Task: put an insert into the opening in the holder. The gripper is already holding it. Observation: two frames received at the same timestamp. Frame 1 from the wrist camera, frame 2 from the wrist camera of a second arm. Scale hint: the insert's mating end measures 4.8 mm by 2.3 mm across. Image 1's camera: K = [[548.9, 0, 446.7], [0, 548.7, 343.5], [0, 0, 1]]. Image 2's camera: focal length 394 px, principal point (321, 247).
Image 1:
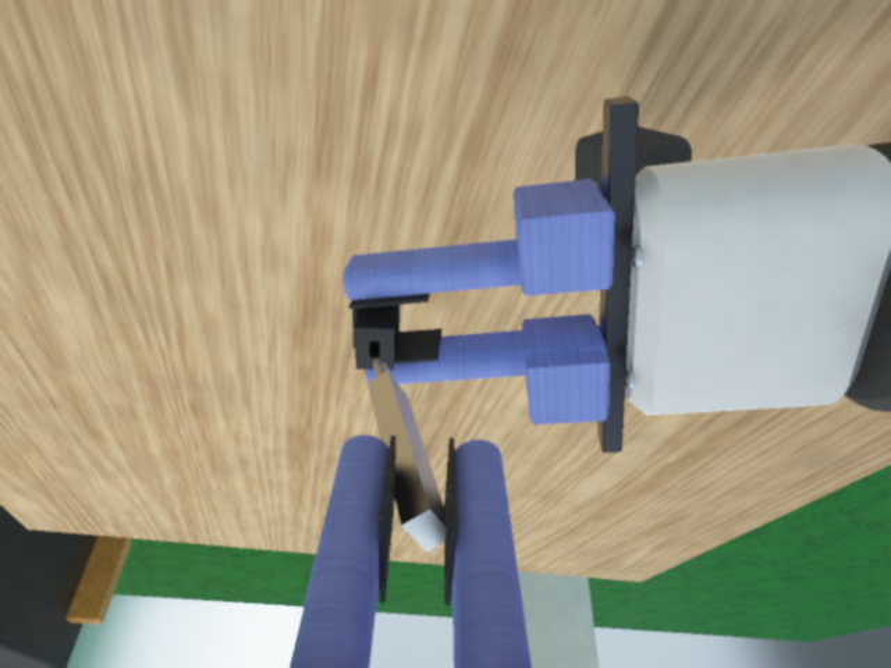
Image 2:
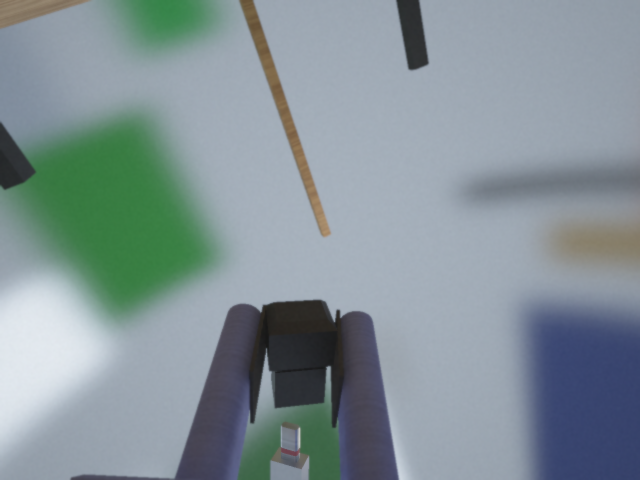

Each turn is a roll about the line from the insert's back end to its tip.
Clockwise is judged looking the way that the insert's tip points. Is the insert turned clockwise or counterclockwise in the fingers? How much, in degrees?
counterclockwise, 30.9°

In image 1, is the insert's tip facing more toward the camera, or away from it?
away

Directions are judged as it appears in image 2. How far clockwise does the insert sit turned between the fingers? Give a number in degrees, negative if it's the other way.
+30.9
